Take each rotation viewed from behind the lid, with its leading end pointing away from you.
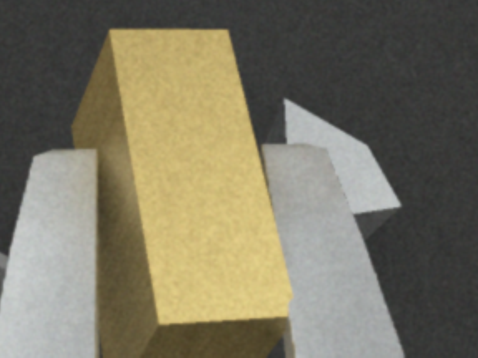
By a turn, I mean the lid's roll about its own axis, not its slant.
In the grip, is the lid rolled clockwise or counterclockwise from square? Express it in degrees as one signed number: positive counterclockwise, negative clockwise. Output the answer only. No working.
-14

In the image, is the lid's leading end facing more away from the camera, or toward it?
away

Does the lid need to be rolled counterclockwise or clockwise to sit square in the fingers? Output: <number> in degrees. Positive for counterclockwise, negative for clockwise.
+14
